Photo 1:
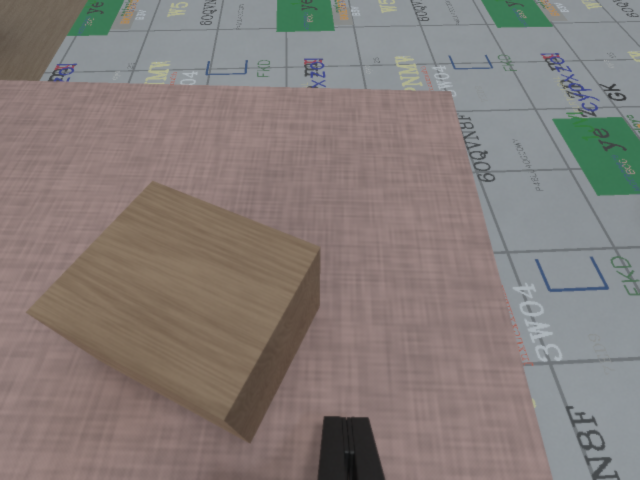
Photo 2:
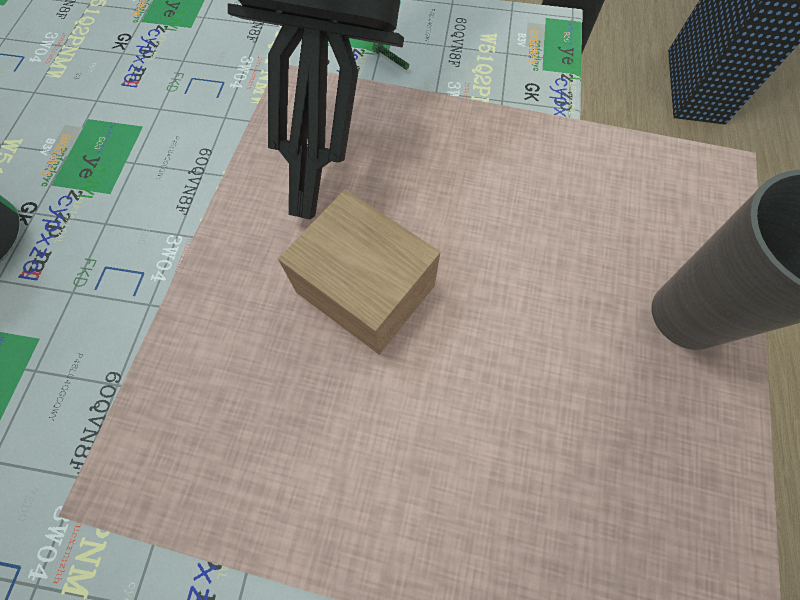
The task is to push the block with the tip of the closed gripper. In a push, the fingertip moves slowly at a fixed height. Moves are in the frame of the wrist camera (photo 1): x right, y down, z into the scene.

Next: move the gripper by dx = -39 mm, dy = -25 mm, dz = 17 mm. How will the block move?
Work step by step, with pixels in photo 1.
The push goes from (345, 430) to (247, 350).
In photo 1, it goes mostly left.
The center of mass is at (200, 309). Projected to the push's height, it's at (207, 321).
The push's line passes through the center of mass.
Pushing left, through the center of mass, slides it with almost no turn.
Answer: It slides along with almost no turn.

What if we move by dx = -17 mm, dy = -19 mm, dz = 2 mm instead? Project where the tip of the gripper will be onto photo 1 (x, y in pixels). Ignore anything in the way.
(300, 377)

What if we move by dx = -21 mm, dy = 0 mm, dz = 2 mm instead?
(290, 428)

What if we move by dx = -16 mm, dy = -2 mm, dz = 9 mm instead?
(304, 413)

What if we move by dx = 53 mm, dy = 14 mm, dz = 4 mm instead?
(486, 463)
